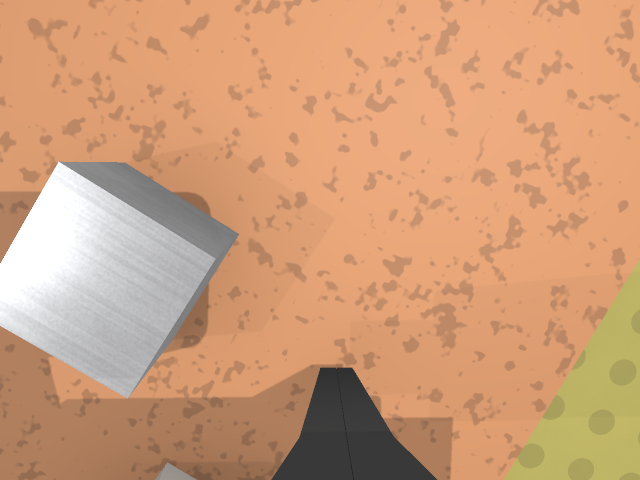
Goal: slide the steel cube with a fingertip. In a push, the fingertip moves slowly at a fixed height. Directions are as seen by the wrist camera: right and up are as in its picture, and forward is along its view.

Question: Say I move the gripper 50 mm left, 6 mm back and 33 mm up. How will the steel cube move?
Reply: It slides along with almost no turn.

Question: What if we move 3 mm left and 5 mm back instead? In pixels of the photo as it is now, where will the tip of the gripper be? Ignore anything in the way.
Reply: (328, 380)

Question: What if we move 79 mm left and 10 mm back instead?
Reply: (93, 384)

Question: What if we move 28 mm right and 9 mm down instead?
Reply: (417, 403)

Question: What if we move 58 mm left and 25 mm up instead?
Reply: (169, 303)
